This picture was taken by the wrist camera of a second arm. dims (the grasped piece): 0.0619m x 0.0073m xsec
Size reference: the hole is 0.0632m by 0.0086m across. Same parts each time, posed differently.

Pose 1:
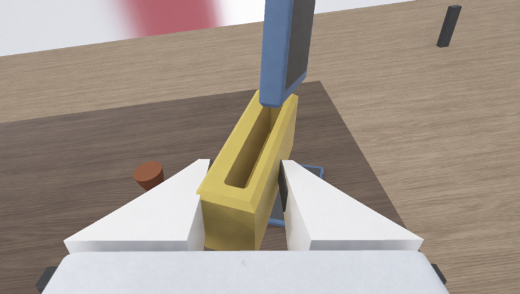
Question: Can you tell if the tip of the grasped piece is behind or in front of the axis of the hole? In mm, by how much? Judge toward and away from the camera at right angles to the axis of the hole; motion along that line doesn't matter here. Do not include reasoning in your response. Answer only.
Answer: behind, 8 mm
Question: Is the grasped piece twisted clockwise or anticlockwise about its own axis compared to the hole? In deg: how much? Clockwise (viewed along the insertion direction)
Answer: 0°
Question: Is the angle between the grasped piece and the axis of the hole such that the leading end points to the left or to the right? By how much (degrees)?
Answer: left, 2°
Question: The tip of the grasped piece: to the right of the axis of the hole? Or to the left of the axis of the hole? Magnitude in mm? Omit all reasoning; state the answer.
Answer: right, 10 mm
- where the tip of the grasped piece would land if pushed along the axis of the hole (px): (285, 120)
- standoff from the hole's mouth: 15 mm

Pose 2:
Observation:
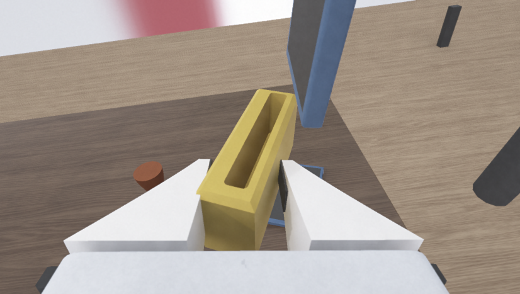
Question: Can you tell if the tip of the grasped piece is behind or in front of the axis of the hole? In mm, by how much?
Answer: behind, 19 mm
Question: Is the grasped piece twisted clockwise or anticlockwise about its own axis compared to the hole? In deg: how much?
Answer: anticlockwise, 18°
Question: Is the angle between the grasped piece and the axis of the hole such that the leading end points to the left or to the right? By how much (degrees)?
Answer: left, 3°
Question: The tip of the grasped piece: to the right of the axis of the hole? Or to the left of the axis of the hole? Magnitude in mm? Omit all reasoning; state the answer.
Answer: right, 15 mm
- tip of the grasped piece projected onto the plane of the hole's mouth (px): (297, 108)
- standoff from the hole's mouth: 11 mm

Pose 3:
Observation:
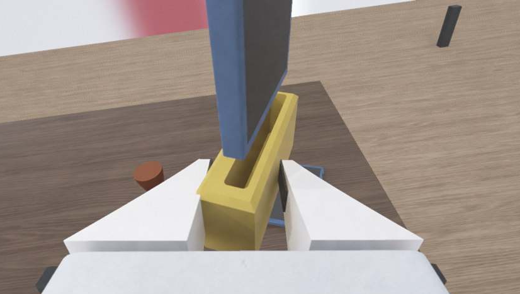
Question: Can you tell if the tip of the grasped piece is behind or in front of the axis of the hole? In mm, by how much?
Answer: 0 mm
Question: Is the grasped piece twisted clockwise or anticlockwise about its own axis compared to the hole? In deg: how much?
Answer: 0°
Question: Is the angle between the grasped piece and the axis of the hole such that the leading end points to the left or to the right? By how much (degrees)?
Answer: 0°
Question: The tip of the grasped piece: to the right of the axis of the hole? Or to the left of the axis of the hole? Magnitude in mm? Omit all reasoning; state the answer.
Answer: 0 mm
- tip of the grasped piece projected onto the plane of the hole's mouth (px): (261, 131)
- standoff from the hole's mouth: 11 mm

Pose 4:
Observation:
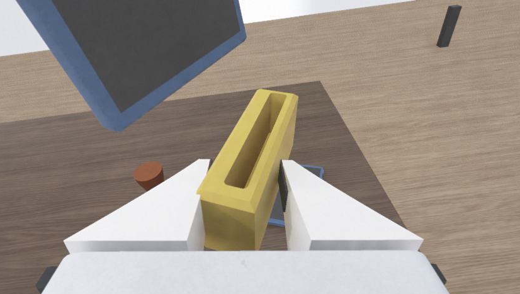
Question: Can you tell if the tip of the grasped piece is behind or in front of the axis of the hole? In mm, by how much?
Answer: in front, 3 mm
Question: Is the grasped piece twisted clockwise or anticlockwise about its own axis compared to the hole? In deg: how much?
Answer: clockwise, 16°
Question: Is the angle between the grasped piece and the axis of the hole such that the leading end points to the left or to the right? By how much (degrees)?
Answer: right, 11°
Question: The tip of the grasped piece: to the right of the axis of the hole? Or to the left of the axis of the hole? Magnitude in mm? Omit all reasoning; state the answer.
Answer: left, 25 mm
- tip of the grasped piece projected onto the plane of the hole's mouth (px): (200, 141)
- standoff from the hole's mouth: 27 mm

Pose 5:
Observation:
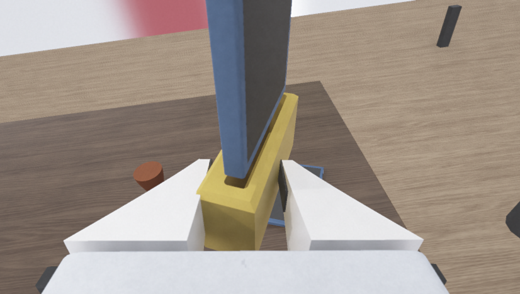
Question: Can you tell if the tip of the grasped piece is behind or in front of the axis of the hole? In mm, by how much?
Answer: 0 mm
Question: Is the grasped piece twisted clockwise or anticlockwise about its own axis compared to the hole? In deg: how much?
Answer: 0°
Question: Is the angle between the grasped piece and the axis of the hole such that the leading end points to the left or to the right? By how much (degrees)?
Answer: 0°
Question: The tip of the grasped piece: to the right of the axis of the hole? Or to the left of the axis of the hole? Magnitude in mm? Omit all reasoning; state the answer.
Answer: 0 mm
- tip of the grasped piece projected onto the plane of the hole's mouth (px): (260, 130)
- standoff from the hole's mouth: 2 mm
